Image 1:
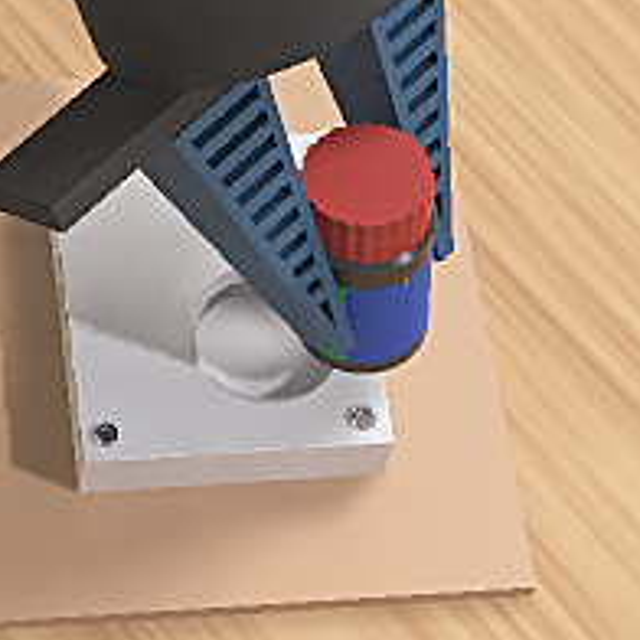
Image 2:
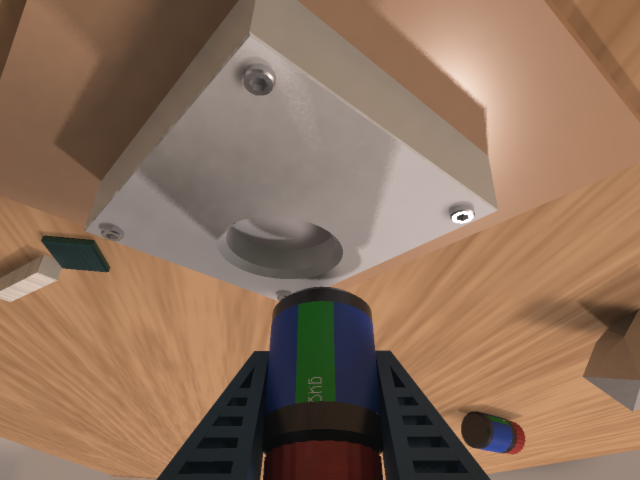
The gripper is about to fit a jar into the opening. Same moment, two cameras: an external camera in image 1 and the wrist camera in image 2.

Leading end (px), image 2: (322, 311)
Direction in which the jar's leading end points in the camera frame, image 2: [0.00, -0.75, 0.66]
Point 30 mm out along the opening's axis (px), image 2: (268, 367)

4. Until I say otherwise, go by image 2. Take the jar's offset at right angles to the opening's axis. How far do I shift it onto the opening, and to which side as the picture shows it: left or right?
12 mm to the left

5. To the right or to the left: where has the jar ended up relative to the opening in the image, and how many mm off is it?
To the right, 12 mm
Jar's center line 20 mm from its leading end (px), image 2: (322, 380)
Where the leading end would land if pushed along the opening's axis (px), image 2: (323, 279)

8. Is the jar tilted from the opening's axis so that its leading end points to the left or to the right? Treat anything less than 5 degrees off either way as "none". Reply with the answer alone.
none
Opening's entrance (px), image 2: (280, 251)

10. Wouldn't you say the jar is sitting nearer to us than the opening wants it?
No

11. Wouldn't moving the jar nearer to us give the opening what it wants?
Yes
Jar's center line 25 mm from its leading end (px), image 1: (363, 253)
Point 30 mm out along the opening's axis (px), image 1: (279, 266)
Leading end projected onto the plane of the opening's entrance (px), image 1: (355, 346)
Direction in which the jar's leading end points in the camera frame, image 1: [0.12, 0.65, 0.75]
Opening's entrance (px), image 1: (264, 333)
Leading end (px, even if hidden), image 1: (361, 325)

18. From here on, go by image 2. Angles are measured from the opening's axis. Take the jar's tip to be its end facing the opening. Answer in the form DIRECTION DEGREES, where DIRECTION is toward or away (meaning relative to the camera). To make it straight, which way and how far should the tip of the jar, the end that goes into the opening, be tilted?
toward 10.3

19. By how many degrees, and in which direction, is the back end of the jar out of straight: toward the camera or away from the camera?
10.3°, toward the camera

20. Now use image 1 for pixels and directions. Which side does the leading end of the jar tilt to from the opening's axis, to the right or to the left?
Right

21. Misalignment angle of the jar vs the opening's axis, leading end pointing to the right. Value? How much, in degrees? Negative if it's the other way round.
7.7

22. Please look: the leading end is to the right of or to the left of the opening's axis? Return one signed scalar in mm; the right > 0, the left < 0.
19
